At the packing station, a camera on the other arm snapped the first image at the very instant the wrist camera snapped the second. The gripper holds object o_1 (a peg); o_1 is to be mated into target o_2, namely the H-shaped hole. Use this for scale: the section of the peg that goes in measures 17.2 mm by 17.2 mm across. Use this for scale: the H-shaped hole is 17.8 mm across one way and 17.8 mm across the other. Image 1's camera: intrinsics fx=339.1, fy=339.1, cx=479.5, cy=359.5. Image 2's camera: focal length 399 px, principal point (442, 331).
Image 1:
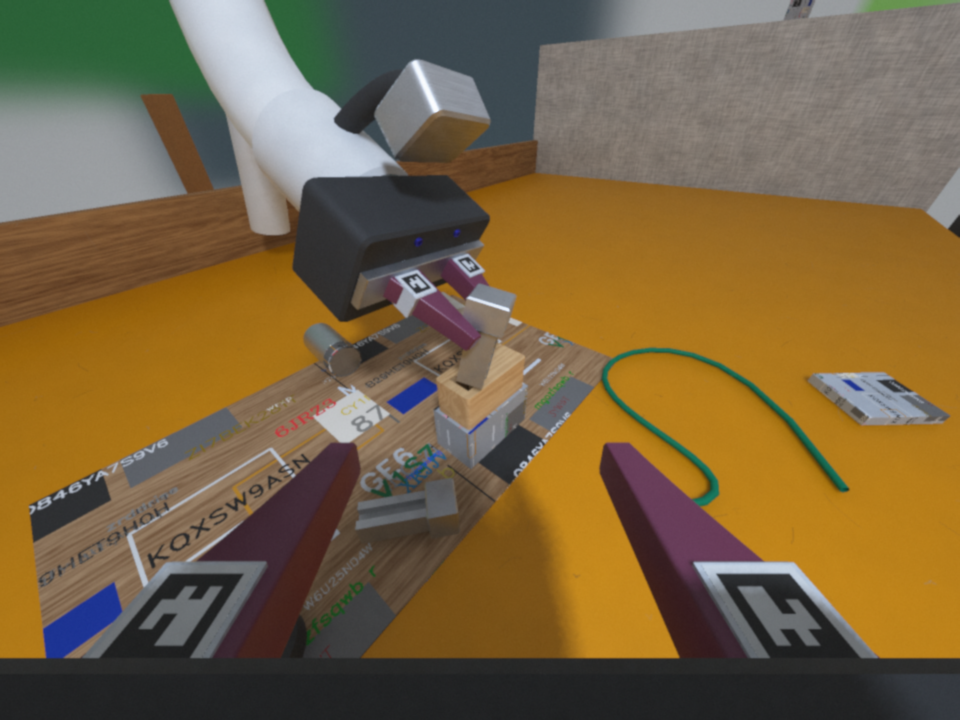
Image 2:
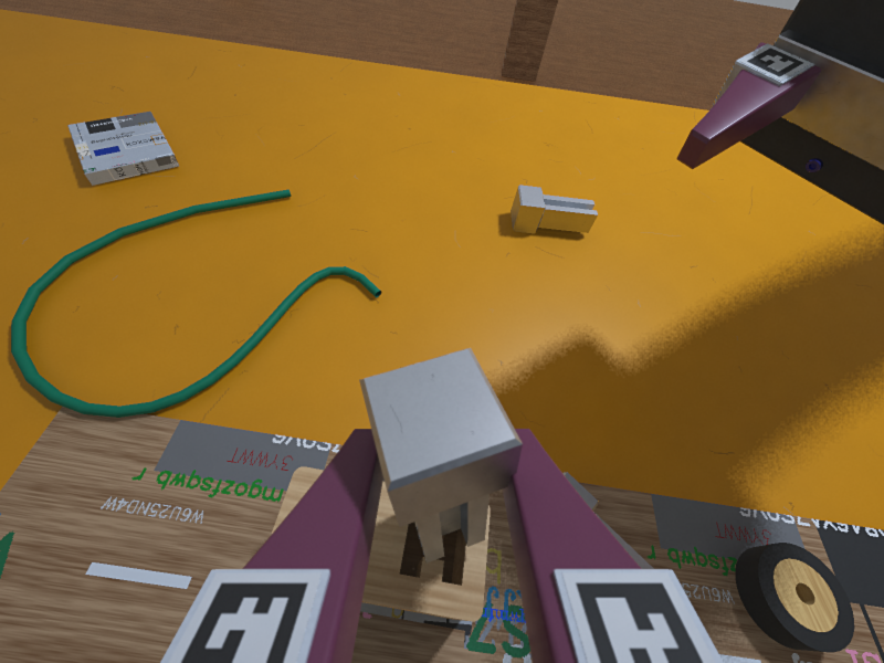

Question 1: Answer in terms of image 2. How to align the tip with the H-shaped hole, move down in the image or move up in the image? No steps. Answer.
Down
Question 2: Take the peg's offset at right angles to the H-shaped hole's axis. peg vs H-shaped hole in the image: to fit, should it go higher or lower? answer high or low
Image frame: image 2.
low
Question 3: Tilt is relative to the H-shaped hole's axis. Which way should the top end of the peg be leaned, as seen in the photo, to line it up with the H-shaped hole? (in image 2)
Right
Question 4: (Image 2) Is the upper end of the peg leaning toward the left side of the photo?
Yes
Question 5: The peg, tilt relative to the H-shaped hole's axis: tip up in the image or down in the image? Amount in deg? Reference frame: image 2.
Down, 9 degrees
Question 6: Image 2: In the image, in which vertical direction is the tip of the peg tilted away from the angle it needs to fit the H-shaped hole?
Down
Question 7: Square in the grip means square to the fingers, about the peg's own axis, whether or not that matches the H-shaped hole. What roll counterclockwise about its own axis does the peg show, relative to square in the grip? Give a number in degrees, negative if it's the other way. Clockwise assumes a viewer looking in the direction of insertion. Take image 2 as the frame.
19
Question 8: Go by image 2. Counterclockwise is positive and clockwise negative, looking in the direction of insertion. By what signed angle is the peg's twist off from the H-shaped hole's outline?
+27°
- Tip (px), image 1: (472, 377)
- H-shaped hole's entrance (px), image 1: (467, 378)
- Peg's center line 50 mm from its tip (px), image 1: (489, 309)
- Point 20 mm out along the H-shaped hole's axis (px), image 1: (466, 354)
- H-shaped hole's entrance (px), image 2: (435, 544)
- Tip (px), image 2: (445, 521)
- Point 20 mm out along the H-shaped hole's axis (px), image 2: (443, 533)
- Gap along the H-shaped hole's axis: 5.0 mm
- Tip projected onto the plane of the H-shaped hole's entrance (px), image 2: (443, 524)
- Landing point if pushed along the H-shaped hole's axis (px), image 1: (472, 383)
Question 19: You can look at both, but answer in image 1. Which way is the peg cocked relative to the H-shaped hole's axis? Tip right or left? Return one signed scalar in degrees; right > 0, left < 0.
-13
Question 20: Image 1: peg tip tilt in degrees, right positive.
-13
